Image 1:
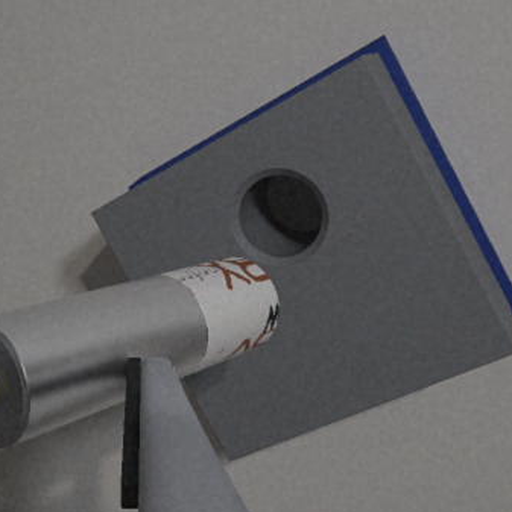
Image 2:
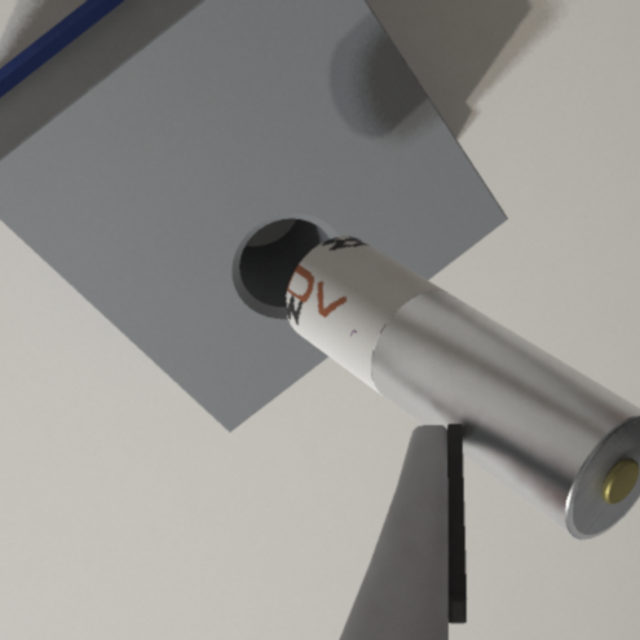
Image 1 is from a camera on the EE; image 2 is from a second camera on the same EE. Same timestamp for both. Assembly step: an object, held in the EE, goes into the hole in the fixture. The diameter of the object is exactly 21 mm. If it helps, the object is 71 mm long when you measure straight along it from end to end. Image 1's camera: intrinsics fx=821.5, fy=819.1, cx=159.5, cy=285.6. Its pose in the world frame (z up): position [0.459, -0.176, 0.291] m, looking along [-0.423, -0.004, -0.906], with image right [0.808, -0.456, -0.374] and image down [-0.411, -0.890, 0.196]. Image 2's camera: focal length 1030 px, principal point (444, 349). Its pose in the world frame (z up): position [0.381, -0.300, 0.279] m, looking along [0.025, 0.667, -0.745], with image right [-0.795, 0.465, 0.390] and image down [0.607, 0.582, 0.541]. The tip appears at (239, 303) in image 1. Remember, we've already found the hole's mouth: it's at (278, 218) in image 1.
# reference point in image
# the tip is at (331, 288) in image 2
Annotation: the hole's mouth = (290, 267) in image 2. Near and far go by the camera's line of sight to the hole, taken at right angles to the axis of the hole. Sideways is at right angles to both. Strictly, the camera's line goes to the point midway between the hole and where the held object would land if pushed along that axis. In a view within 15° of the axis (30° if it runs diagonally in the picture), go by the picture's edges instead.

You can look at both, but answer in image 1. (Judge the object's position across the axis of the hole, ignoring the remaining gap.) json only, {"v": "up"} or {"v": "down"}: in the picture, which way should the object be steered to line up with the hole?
{"v": "up"}
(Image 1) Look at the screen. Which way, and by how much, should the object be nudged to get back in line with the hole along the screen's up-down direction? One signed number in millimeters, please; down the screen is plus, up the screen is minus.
-12.4 mm
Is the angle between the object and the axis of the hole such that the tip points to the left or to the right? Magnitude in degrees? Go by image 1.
right, 21°
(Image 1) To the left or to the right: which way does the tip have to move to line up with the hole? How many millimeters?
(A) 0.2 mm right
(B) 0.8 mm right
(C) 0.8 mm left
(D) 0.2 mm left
B
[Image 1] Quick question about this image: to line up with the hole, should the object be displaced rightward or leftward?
It should be displaced rightward.
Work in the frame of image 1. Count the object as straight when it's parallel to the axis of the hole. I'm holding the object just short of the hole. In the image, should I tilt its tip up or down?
Up
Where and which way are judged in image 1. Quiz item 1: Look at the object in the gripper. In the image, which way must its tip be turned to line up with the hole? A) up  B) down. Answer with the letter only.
A
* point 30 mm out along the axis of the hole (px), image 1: (250, 244)
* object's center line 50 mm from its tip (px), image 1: (76, 355)
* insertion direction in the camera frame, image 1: [0.34, -0.27, 0.90]
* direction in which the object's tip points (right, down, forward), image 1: [0.65, -0.17, 0.74]
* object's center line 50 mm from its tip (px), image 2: (520, 414)
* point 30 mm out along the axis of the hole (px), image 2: (325, 333)
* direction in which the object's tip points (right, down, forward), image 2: [-0.66, -0.43, 0.62]
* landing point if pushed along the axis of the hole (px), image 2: (288, 215)
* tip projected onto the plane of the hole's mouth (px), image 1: (273, 264)
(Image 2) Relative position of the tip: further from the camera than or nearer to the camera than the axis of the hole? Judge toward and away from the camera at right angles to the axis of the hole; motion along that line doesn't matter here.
nearer
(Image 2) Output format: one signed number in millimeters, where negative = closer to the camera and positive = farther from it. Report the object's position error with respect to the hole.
-11.3
